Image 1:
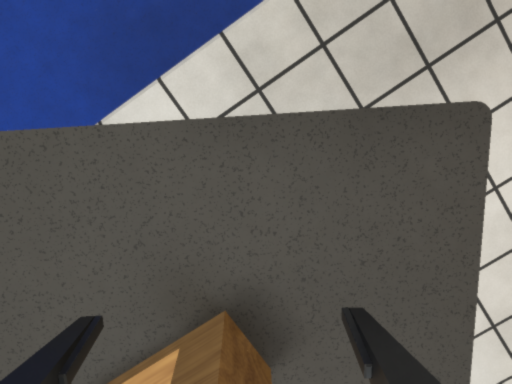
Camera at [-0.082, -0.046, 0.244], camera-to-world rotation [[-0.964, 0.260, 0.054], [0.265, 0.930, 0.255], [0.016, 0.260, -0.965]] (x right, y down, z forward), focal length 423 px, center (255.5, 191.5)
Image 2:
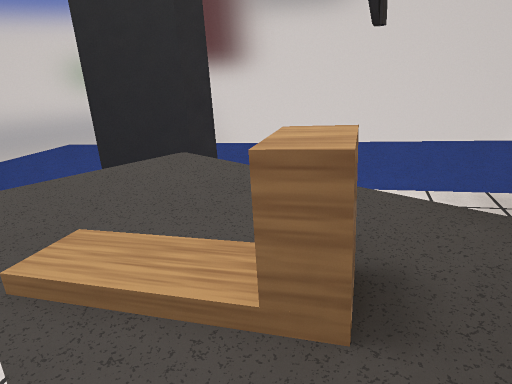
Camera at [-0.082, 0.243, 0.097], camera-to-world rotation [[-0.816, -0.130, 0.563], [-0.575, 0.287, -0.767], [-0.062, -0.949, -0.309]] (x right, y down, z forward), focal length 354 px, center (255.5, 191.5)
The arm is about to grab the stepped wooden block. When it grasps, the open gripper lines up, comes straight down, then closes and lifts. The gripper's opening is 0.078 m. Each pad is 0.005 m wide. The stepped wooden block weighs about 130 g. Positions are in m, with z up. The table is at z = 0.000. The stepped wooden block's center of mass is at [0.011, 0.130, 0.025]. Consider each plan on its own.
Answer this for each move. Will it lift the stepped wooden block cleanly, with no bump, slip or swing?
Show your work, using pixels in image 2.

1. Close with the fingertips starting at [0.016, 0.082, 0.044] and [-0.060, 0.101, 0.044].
Open fingertips: [283, 174] and [426, 206]
Their height above the table: 0.044 m
Way in: clear.
The fingers overlap it by 0.029 m from their tips.
They meet a corner or a slope.
That's too steep for friction to hold.
Answer: No.

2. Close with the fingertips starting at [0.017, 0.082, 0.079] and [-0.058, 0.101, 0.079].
Open fingertips: [279, 111] and [430, 117]
Their height above the table: 0.079 m
Way in: clear.
Between the pads: nothing. They close 0.005 m short of it.
Answer: No.
